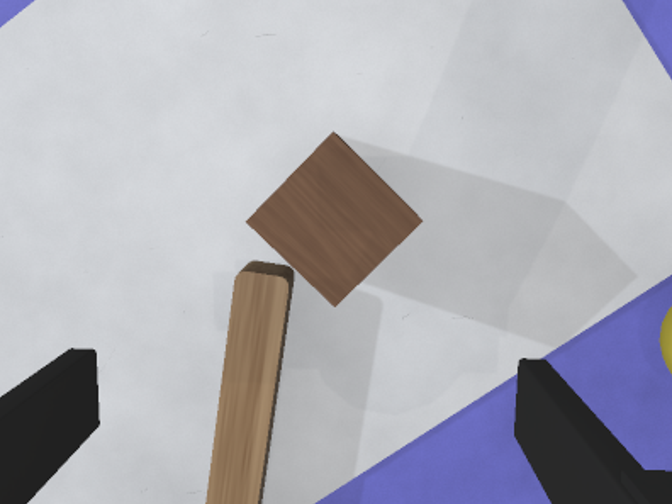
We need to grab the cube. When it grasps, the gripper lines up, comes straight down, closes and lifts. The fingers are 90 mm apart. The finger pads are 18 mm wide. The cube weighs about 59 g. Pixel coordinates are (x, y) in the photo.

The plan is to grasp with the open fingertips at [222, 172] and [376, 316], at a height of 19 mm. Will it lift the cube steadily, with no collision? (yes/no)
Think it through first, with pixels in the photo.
Way in: clear.
The fingers overlap it by 27 mm from their tips.
Width at the pads: 45 mm
Once gripped, the pads press on it head-on.
Weight: about 59 g
Center of mass: [336, 212], 21 mm horizontally from the middle of where it's gripped
The pads can hold that.
Answer: yes
